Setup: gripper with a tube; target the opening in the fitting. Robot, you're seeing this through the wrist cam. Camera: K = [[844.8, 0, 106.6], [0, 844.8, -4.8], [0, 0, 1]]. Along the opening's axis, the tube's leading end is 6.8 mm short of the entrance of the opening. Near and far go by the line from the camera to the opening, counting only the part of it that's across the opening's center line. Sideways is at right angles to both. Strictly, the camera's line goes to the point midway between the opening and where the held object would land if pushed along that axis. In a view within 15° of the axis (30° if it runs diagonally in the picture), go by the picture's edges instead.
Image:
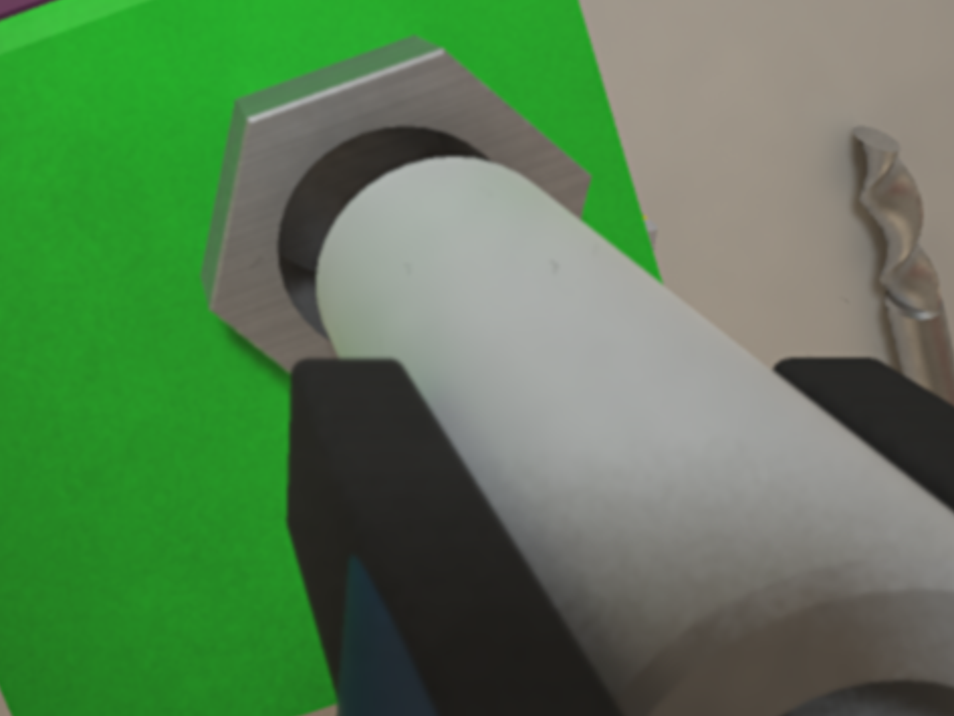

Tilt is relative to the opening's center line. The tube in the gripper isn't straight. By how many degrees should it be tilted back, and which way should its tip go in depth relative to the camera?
2°, tip away from the camera
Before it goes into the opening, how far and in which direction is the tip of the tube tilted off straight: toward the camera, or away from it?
2° toward the camera
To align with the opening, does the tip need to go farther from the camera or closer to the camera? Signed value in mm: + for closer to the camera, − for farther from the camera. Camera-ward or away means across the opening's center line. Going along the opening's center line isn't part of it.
2
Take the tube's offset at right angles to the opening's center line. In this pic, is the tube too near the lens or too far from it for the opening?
Too far
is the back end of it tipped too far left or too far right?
left
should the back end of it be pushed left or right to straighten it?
right
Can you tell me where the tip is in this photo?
[445, 280]
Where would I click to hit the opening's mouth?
[399, 244]
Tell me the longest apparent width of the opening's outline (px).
247 px
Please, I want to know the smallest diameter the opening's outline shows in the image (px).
229 px
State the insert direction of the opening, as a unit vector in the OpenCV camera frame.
[-0.01, -0.13, 0.99]
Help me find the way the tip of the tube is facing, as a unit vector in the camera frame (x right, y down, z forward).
[0.00, -0.17, 0.99]
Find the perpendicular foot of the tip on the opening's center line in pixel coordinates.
[422, 272]
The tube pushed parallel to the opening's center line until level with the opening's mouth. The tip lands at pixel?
[421, 252]
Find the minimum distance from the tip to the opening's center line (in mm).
3 mm
